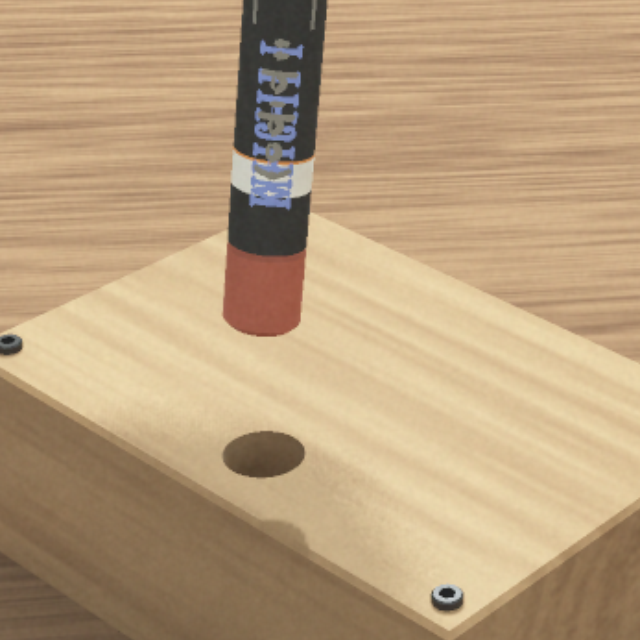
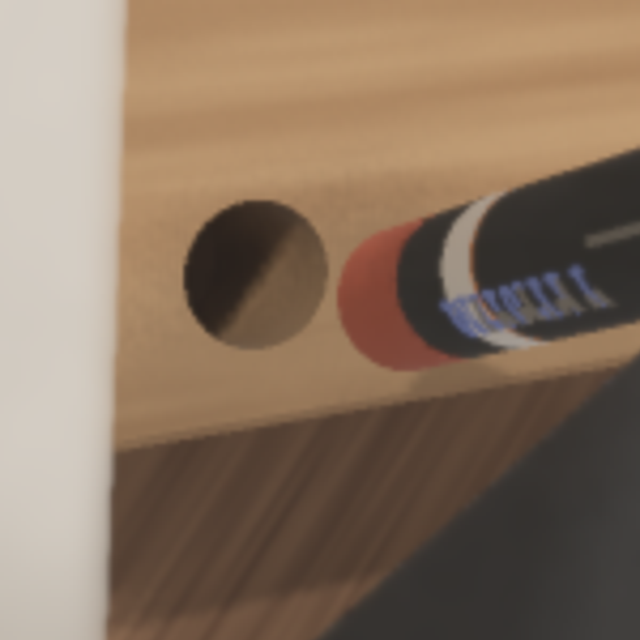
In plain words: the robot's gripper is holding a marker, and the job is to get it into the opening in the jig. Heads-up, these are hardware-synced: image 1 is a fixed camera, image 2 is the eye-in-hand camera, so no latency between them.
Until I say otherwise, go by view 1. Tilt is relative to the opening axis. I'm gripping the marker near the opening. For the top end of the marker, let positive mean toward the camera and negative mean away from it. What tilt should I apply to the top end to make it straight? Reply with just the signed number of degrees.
7
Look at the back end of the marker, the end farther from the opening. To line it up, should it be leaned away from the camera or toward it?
Toward it
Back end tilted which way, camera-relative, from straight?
Away from the camera.
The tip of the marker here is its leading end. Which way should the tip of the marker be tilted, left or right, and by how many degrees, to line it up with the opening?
Right, 7 degrees
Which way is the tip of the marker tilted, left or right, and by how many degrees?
Left, 7 degrees
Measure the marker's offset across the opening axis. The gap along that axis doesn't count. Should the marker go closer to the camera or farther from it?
Farther
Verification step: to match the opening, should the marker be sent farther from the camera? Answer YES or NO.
YES
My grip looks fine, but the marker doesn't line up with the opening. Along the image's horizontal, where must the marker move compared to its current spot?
To the left of it.
